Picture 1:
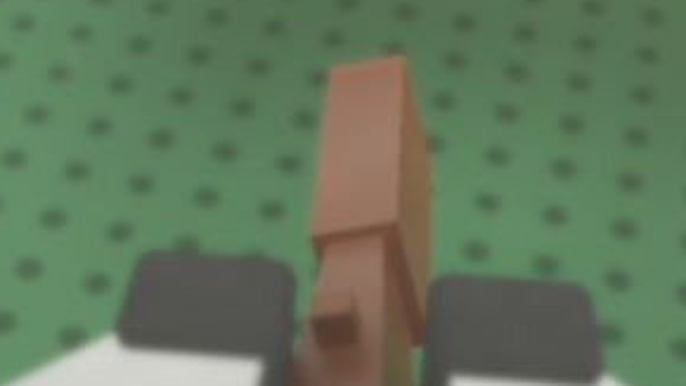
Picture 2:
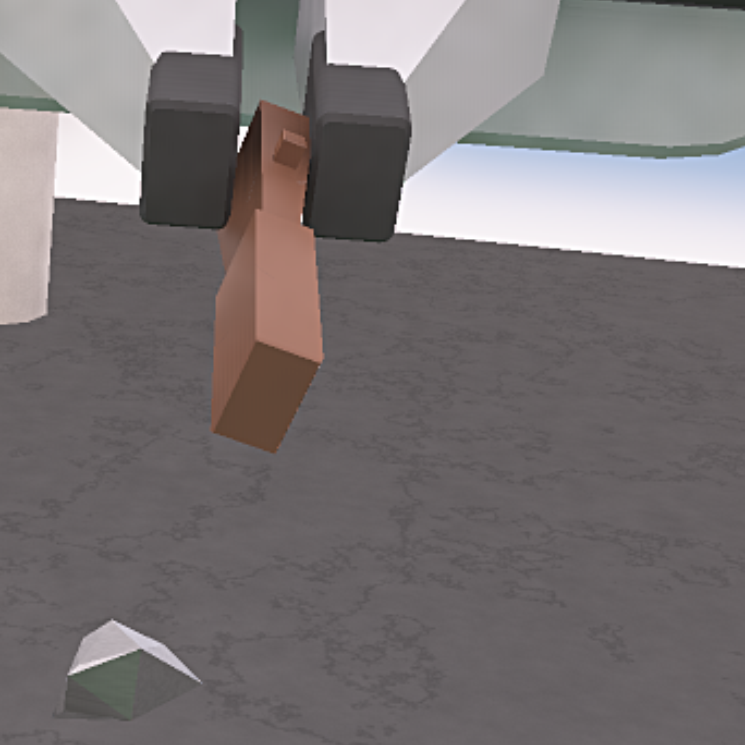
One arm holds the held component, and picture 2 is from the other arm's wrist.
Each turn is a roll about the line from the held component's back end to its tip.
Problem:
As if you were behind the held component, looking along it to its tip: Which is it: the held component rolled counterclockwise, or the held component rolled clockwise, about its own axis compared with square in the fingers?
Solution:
counterclockwise
